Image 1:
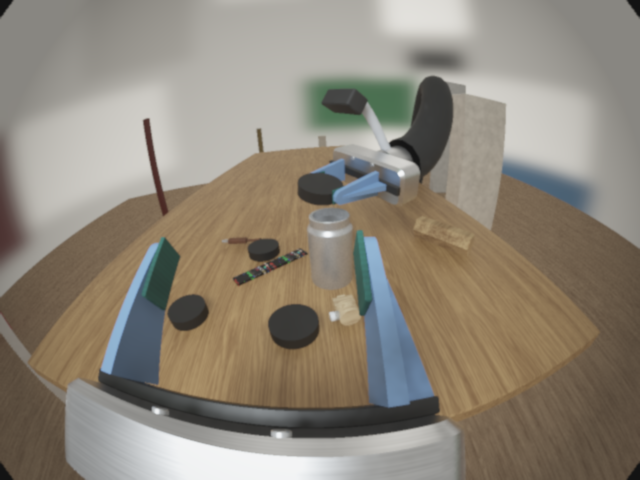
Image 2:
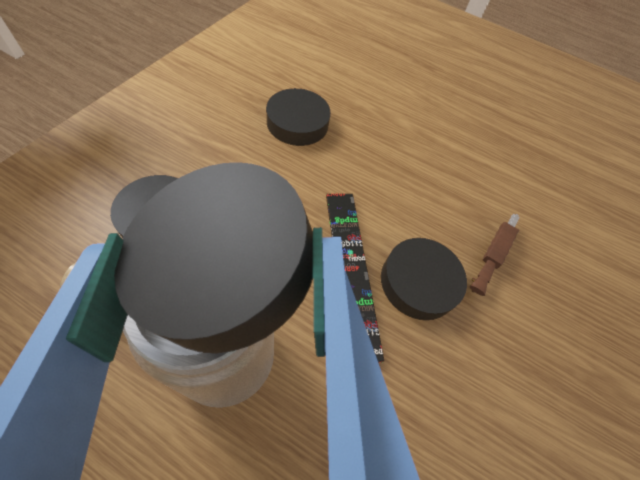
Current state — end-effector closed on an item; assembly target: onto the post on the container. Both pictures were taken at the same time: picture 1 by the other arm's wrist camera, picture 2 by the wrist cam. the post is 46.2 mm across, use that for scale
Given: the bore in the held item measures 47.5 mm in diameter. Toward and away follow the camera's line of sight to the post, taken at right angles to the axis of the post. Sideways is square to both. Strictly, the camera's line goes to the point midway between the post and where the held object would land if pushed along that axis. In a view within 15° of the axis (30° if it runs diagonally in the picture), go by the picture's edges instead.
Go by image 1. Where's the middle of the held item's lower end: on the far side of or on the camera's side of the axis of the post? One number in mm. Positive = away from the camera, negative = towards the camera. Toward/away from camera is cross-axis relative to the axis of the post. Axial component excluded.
10.2
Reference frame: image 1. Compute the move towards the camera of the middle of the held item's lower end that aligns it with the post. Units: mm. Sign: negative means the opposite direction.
10.2
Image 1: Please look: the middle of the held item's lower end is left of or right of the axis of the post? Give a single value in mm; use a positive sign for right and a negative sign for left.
-9.6
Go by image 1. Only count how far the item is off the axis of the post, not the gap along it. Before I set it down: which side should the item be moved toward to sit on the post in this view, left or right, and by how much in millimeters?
Right, 9.6 millimeters
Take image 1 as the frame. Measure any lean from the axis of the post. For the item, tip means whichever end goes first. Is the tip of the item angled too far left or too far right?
Too far left
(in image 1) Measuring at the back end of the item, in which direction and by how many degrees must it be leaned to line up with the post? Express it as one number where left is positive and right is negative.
+8.7°
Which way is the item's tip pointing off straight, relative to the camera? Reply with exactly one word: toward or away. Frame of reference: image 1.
away
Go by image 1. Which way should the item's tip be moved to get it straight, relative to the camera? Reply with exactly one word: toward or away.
toward
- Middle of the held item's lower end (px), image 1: (319, 193)
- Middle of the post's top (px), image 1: (329, 214)
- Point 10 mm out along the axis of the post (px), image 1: (328, 206)
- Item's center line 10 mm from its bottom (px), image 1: (320, 185)
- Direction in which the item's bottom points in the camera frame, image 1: [-0.09, 0.74, 0.66]
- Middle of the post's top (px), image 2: (194, 296)
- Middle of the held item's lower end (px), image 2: (230, 263)
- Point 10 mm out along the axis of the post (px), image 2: (188, 285)
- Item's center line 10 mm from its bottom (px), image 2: (215, 246)
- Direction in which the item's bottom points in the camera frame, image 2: [0.18, 0.50, 0.85]
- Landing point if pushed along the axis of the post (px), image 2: (237, 291)
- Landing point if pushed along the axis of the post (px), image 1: (320, 211)
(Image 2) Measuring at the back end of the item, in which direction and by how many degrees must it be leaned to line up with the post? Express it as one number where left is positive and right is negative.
-14.7°
